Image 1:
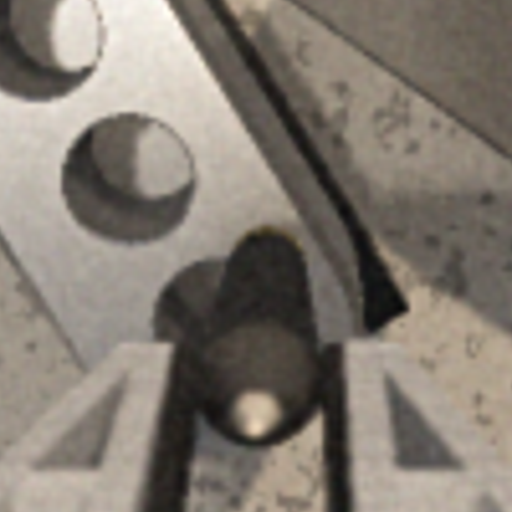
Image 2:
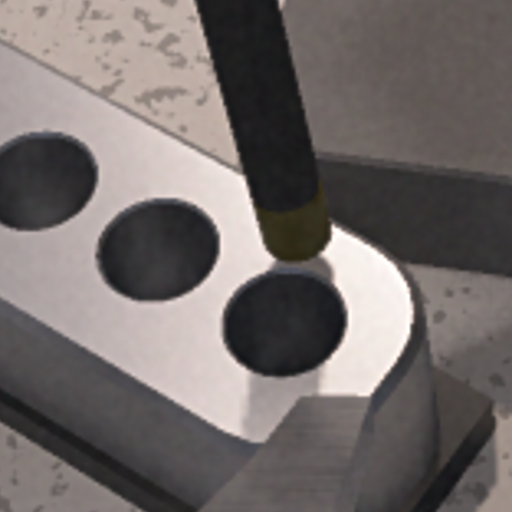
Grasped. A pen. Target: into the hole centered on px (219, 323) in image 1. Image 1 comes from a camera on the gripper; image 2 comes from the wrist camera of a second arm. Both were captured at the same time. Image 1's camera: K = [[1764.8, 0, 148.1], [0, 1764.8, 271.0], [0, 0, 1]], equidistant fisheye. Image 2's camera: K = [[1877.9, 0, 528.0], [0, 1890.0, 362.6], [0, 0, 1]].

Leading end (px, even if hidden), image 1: x=267, y=263
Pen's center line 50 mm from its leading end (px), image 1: x=262, y=323
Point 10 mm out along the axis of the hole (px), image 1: x=215, y=349
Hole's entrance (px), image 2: x=284, y=321
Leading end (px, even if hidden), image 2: x=299, y=241
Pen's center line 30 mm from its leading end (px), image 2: x=247, y=42
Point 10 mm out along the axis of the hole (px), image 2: x=272, y=272
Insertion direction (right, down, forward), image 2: [0.02, 0.50, 0.87]
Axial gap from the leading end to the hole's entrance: 2.8 mm
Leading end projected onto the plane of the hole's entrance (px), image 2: x=302, y=255
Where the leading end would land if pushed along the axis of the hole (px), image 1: x=267, y=257
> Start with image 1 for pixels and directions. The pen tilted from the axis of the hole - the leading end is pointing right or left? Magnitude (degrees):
0 degrees
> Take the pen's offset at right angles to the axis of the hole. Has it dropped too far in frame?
No
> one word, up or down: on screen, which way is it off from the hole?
up
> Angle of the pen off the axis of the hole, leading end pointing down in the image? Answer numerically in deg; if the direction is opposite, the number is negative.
8
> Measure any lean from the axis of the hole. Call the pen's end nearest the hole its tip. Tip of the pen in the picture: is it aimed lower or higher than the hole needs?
lower
